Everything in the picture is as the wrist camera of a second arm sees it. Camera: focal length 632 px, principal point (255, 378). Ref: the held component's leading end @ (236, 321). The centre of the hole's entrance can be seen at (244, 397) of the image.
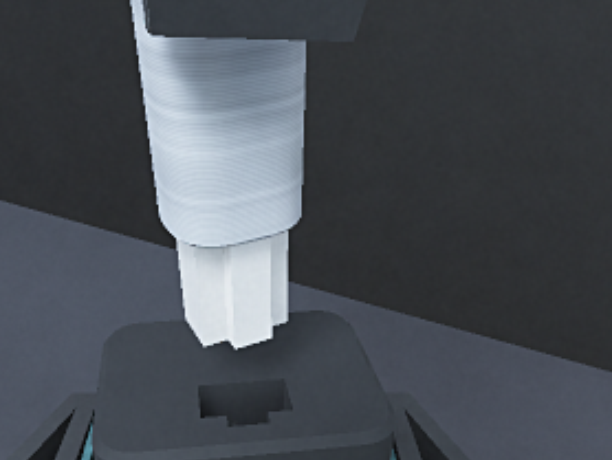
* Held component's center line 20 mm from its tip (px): (228, 175)
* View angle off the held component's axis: 54°
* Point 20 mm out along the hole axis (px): (241, 258)
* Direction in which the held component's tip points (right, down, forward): [0.02, 0.75, 0.66]
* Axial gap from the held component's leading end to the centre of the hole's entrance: 8.4 mm
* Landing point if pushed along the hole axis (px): (237, 373)
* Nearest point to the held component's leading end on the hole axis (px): (243, 344)
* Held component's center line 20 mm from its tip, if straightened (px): (231, 168)
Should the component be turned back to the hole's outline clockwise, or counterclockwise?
clockwise
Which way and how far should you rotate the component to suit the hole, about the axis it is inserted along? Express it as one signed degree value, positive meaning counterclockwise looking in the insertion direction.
-17°
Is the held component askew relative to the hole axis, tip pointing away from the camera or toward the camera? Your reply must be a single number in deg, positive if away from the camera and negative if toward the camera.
6
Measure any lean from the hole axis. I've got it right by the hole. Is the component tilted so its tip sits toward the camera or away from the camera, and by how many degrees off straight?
Tip away from the camera, 6°
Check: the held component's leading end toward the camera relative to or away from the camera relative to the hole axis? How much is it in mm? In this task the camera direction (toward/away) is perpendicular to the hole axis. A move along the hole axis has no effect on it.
5.5 mm away
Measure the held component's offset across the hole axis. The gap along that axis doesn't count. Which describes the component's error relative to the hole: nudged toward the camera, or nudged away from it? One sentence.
It's nudged away from the camera.
